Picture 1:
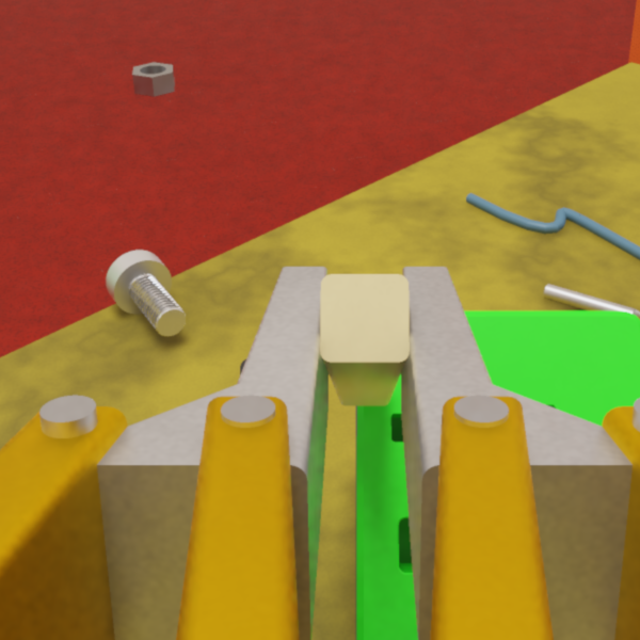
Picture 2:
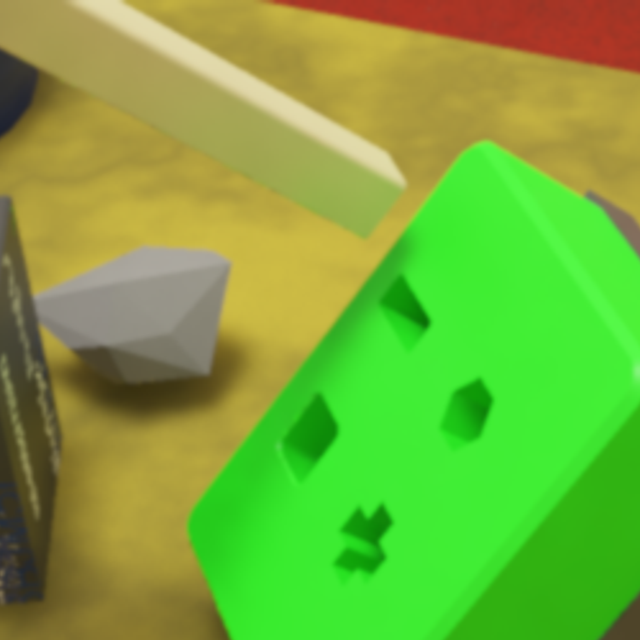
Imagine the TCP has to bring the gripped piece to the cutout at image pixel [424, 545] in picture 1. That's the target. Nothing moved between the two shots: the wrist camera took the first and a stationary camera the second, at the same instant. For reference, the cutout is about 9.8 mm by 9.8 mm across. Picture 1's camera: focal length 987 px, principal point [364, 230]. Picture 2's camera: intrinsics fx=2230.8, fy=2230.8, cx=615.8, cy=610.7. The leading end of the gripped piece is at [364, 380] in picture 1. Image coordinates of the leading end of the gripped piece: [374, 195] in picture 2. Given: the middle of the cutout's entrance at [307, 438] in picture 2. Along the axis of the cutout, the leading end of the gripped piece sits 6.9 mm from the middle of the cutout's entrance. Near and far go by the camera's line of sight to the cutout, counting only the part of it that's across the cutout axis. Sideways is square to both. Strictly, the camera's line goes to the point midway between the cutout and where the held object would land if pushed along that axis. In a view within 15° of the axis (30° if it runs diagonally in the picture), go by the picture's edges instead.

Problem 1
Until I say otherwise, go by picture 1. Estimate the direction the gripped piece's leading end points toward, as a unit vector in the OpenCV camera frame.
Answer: [0.00, 0.23, 0.97]
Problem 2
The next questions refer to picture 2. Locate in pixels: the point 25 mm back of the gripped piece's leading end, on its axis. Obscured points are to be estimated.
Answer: [219, 110]
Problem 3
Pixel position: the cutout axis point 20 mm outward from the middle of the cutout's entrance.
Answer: [185, 384]
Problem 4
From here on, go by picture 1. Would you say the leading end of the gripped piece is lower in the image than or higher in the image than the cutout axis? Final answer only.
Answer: higher
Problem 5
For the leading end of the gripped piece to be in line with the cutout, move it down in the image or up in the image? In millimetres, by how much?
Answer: 30.2 mm down
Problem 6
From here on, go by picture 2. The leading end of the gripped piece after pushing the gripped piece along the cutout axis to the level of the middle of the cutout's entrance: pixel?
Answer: [414, 217]
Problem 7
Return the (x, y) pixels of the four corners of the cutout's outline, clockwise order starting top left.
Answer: [318, 389], [340, 432], [297, 487], [276, 444]
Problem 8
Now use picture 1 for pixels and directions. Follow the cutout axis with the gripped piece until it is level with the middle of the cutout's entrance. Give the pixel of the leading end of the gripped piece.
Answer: [364, 383]
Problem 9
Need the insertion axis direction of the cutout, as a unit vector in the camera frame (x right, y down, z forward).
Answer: [0.00, 0.23, 0.97]
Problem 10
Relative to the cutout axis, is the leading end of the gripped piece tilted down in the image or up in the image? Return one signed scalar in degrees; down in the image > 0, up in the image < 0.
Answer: -0.1
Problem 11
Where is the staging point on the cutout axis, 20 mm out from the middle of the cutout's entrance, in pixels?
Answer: [431, 555]
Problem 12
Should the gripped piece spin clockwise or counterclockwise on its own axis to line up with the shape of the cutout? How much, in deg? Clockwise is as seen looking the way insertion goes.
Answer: 0.0 degrees
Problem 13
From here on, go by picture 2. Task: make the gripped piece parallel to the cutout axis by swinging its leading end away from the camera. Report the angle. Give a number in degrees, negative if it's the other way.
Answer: -0.1
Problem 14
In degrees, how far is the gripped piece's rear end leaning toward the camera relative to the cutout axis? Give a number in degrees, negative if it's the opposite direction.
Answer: +0.1
